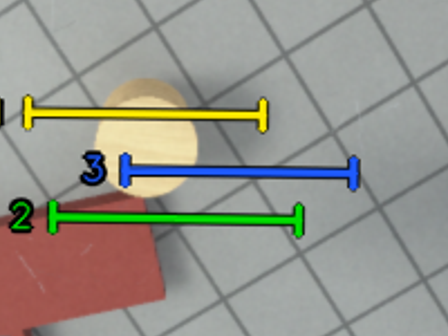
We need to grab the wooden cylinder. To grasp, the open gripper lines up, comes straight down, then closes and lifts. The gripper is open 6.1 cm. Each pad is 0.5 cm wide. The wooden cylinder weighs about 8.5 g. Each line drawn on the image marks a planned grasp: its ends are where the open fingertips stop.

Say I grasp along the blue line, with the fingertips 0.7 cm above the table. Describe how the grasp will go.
A finger hits the wooden cylinder on the way in.
